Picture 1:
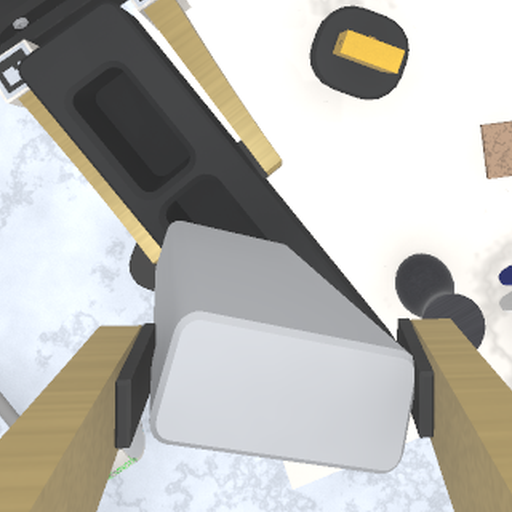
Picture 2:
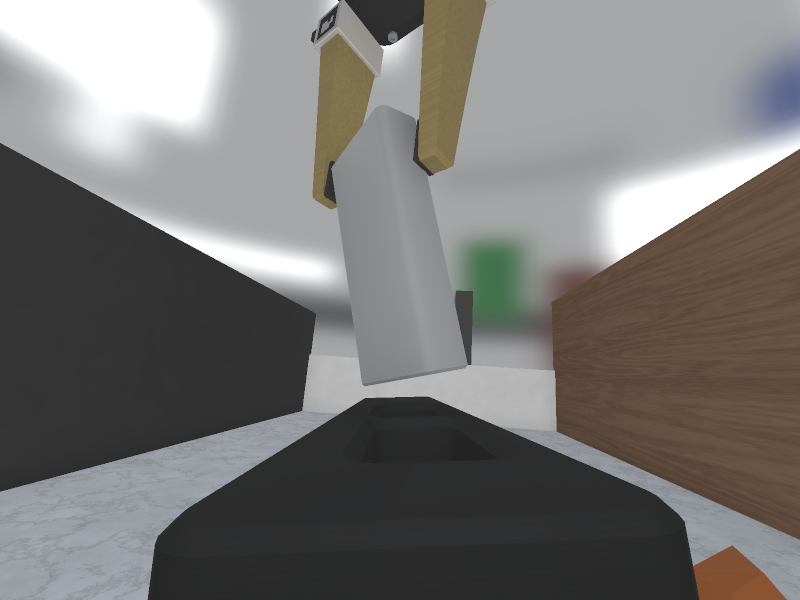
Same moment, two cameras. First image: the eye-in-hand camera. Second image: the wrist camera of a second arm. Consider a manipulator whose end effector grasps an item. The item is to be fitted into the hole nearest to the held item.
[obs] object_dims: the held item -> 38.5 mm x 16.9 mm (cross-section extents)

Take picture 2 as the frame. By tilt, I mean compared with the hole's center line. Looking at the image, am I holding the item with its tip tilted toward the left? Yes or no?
No

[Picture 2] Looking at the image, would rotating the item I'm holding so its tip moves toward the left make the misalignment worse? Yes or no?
No

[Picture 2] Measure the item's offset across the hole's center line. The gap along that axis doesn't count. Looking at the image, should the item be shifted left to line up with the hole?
Yes

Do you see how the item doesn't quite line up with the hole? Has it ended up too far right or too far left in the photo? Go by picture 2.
It's ended up too far right.

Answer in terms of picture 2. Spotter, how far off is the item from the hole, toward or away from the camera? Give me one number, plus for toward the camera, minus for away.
-2.4 mm

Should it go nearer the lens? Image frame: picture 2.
Yes

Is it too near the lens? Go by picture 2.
No
